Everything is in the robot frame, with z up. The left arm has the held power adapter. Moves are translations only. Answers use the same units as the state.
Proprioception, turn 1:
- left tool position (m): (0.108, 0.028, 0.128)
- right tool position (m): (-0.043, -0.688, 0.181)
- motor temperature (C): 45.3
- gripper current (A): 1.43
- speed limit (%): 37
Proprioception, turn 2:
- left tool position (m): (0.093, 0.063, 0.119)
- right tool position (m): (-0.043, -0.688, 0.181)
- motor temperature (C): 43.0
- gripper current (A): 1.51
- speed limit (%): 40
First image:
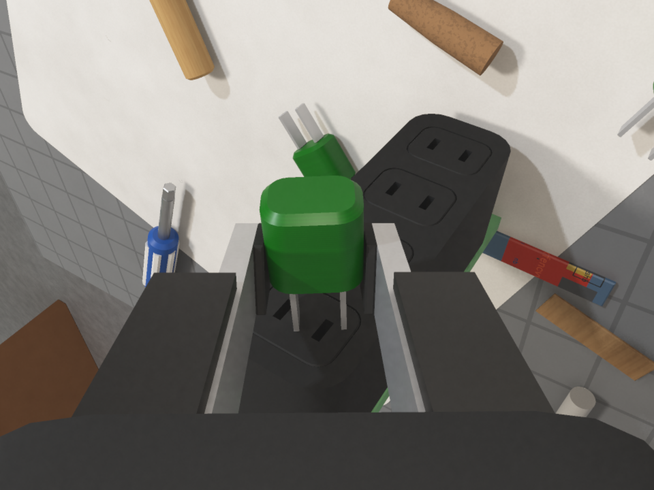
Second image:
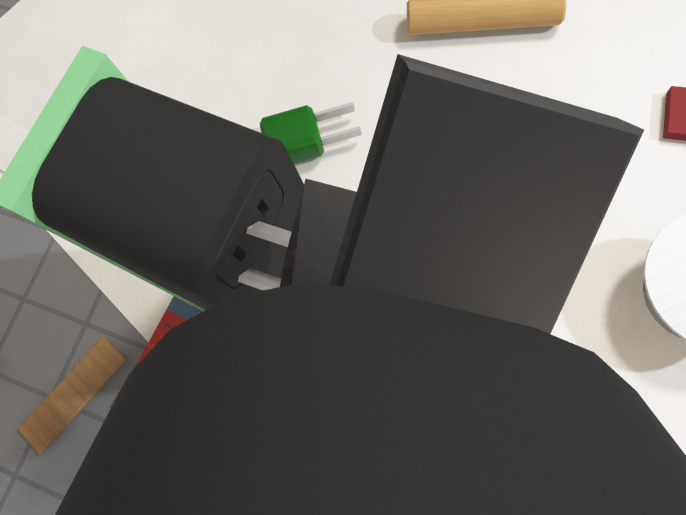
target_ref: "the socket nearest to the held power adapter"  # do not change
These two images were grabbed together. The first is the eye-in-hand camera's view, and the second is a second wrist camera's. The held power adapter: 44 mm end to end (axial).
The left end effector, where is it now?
(0.093, 0.063, 0.119)

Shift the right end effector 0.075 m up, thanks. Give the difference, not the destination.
(0.000, 0.000, 0.075)
